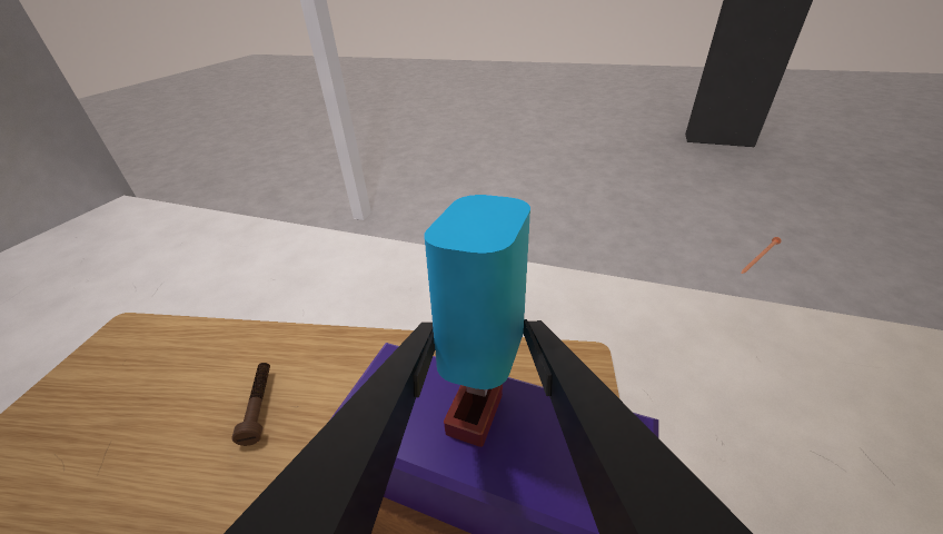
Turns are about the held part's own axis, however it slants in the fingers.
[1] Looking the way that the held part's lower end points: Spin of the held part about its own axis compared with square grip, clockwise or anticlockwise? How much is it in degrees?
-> 18° clockwise
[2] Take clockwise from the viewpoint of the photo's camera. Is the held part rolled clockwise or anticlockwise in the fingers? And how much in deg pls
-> 18° clockwise
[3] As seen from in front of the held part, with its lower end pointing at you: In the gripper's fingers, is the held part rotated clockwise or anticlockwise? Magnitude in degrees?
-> 18° anticlockwise
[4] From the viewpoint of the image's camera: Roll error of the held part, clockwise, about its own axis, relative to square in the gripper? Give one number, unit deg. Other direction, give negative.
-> 18
